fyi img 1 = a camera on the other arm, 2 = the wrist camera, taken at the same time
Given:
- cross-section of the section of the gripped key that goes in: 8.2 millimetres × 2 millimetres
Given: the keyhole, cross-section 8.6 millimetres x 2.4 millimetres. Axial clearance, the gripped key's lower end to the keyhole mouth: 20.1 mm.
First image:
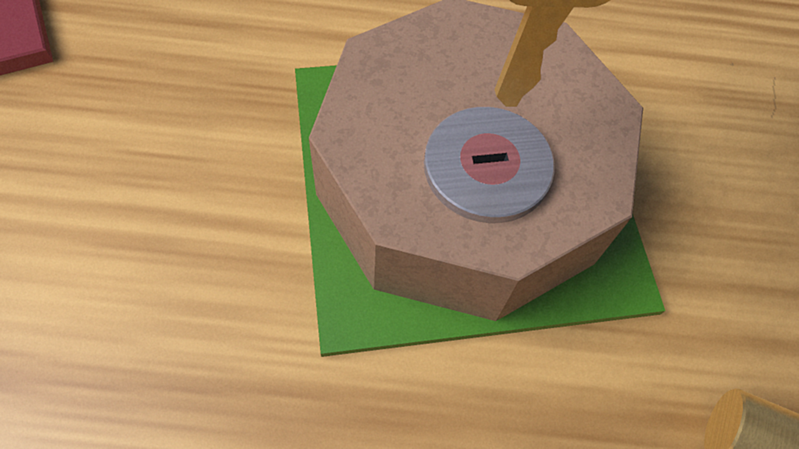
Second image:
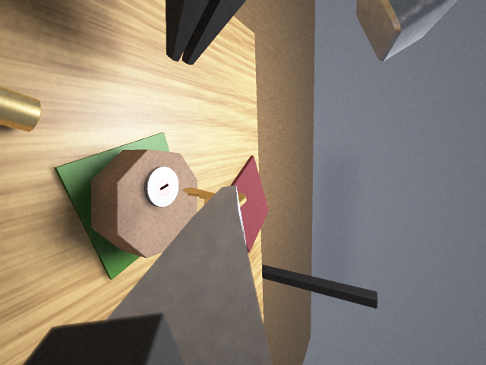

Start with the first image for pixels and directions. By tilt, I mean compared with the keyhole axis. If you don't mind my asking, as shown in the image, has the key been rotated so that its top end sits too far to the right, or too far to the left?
Its top end sits 4° too far to the right.
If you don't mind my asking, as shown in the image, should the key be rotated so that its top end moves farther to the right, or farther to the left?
Its top end should move 4° farther to the left.
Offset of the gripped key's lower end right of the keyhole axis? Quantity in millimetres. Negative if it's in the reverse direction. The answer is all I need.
0.4
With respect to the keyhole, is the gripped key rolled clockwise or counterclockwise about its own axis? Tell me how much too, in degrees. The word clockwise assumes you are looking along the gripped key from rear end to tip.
0 deg
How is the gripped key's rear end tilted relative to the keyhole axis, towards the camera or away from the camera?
away
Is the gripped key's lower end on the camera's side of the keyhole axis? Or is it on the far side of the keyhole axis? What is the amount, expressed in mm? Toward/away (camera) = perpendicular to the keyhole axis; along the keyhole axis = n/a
1.0 mm to the far side
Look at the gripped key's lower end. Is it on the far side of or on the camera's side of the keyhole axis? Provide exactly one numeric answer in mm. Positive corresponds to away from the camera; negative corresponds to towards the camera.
1.0
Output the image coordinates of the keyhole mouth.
(490, 158)
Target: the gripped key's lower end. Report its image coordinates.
(510, 103)
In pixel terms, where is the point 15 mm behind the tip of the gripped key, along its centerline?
(533, 49)
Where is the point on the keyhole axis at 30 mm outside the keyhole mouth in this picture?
(516, 75)
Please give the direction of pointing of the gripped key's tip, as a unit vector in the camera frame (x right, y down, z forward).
[-0.15, 0.53, 0.84]
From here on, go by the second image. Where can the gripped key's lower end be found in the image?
(184, 190)
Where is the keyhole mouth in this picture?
(164, 186)
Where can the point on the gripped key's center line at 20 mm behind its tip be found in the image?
(205, 195)
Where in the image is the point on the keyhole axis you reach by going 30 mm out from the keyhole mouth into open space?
(195, 189)
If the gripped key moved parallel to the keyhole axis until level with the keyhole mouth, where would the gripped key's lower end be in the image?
(163, 188)
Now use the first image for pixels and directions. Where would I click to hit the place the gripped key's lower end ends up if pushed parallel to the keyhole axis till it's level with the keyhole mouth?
(493, 155)
